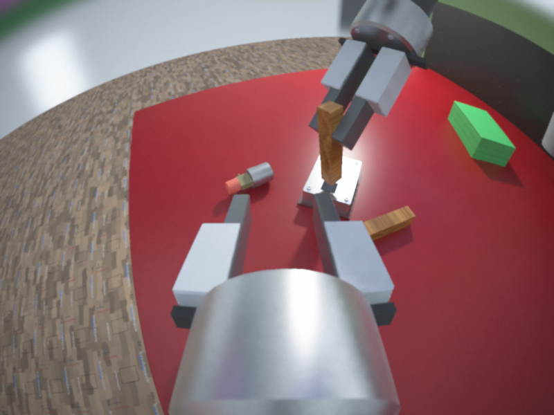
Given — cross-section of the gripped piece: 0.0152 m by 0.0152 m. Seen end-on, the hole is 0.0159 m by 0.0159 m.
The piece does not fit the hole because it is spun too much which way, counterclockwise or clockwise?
clockwise
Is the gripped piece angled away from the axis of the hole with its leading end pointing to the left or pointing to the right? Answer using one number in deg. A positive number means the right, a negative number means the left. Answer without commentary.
8
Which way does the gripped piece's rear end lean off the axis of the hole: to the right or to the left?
Left
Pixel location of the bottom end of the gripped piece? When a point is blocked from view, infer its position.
[331, 178]
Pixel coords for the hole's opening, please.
[329, 186]
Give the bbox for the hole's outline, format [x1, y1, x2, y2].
[319, 179, 338, 193]
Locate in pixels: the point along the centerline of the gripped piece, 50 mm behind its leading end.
[331, 138]
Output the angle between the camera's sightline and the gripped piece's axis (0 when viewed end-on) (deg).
46°
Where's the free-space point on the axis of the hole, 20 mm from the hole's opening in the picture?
[332, 172]
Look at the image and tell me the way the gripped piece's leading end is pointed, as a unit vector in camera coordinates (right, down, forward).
[0.16, 0.63, 0.76]
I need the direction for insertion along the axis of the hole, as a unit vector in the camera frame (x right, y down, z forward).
[0.02, 0.64, 0.77]
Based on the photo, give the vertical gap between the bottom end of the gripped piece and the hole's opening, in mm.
10.0 mm
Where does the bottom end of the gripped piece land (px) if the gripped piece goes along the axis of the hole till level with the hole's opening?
[330, 185]
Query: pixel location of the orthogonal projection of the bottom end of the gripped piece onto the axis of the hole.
[330, 179]
